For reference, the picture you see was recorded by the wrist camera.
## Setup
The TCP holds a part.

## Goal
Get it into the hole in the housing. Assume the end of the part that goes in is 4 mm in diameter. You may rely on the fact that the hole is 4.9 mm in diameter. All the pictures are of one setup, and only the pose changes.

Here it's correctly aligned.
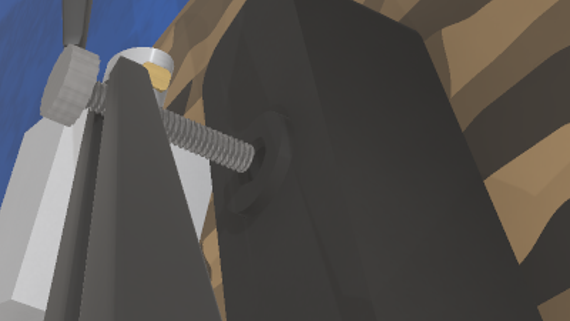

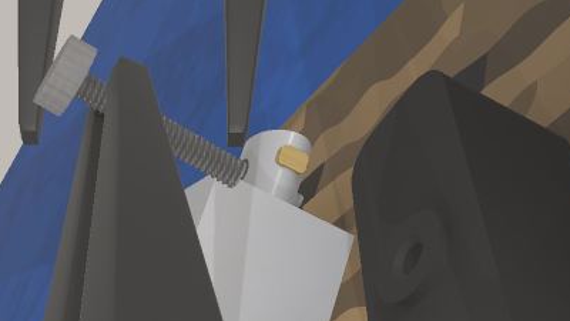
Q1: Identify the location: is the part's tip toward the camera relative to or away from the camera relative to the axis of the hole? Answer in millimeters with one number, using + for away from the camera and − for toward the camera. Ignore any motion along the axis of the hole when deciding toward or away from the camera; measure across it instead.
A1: -6.4

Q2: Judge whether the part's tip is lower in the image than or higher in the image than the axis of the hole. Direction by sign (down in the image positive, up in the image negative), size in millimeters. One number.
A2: 0.4

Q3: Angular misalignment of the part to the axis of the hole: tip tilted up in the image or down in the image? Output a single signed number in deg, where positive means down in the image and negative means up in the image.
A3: 4
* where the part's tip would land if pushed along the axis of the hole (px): (426, 268)
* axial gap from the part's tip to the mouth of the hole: 28.8 mm

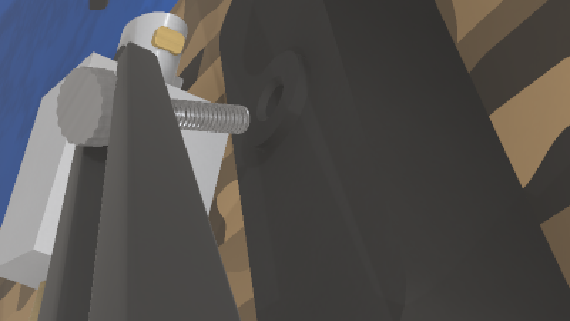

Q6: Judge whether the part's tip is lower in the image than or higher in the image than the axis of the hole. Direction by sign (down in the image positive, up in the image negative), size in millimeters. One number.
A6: 4.2

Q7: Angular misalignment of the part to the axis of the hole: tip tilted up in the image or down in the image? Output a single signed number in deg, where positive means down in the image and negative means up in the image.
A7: -13
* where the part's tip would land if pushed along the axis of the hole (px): (258, 127)
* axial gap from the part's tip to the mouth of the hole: 2.8 mm
